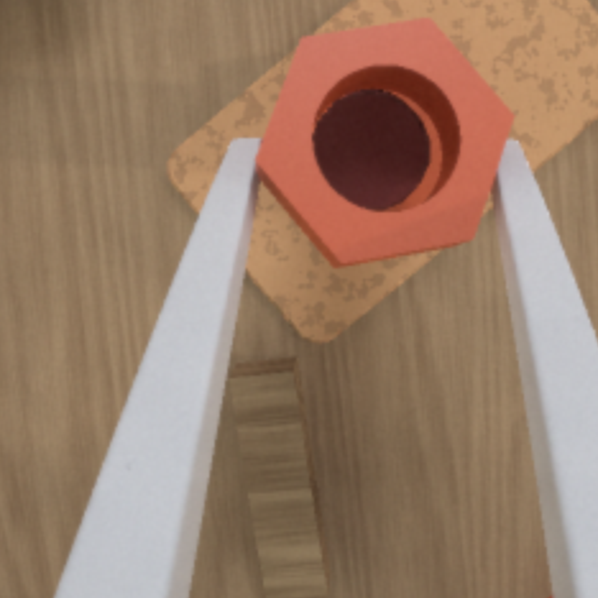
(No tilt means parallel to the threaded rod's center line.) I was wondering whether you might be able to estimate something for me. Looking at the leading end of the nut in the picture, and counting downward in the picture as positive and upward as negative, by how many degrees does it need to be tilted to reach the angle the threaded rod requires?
-11°
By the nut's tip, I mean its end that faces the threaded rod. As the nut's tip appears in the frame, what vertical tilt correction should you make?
Tip tilted up
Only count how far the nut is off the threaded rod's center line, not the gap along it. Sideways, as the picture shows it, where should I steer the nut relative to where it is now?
Further left
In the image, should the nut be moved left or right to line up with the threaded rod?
Left
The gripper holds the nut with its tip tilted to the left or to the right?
The tip is tilted to the left.
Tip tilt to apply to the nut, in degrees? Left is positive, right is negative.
-6°
